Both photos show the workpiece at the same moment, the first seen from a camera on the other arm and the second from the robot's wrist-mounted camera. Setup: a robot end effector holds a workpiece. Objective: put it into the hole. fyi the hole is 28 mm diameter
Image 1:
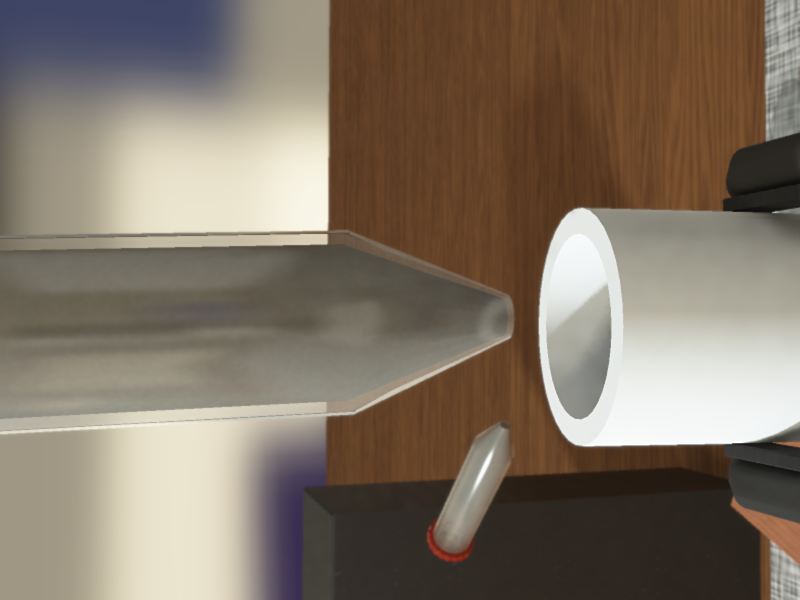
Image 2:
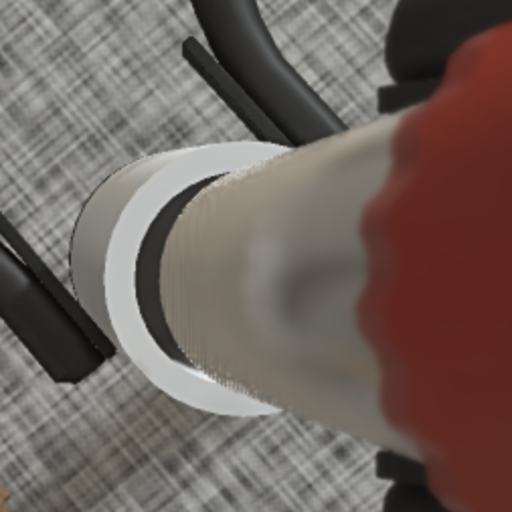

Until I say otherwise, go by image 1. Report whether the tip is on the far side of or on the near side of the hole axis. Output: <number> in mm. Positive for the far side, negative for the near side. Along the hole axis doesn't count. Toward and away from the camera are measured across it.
-1.7
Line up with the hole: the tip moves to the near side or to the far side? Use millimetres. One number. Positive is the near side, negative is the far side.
-1.7
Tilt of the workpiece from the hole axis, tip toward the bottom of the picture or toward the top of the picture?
Up
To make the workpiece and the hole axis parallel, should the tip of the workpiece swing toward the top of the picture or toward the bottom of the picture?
Down
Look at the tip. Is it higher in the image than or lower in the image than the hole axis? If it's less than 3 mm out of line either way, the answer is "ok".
ok
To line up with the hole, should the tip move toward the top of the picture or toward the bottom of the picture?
Down
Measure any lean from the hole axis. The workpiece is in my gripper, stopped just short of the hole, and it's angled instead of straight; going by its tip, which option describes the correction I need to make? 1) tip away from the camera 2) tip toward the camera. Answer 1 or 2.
2
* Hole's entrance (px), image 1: [575, 326]
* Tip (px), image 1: [507, 316]
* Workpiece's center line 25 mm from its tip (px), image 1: [339, 322]
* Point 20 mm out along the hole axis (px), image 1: [446, 326]
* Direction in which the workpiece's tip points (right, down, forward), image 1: [0.98, -0.03, 0.18]
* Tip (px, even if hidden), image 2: [241, 281]
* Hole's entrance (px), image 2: [244, 279]
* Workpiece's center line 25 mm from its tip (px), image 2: [283, 281]
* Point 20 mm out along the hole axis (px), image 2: [273, 288]
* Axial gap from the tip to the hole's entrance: 11.1 mm
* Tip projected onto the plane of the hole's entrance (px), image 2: [226, 276]
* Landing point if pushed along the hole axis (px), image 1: [579, 316]
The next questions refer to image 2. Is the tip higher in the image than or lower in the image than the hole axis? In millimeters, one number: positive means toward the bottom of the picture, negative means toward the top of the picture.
-0.3
